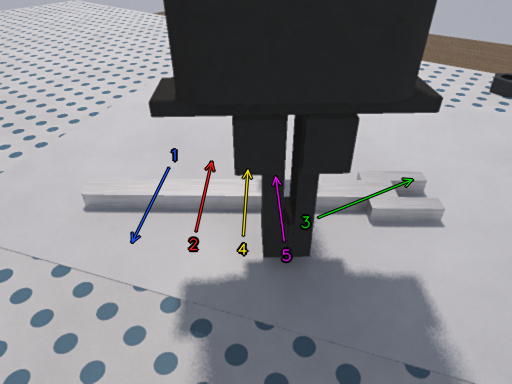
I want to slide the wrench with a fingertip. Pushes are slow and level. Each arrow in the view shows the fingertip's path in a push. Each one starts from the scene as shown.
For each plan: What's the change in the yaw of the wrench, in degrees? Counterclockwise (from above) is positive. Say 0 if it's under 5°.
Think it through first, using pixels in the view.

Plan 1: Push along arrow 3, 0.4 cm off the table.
Center of mass: (272, 194)
Path: (318, 217) to (411, 179)
Looking along the push, its line passes 2.8 cm right of the center of mass.
Pushing on the right turns it counterclockwise.
Answer: 20

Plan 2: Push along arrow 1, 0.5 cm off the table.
Center of mass: (272, 194)
Path: (168, 168) to (132, 241)
Looking along the push, its line passes 6.5 cm right of the center of mass.
Pushing on the right turns it counterclockwise.
Answer: 29
